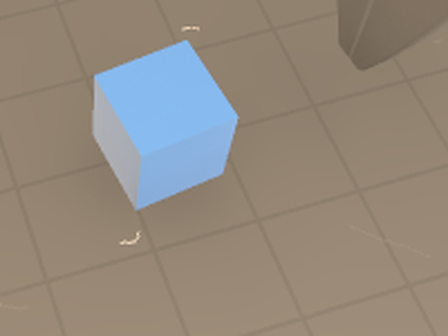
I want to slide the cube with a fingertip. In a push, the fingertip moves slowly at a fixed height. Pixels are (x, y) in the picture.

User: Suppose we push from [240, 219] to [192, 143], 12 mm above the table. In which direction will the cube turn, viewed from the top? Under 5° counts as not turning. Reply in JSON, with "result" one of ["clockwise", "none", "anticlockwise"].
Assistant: {"result": "anticlockwise"}
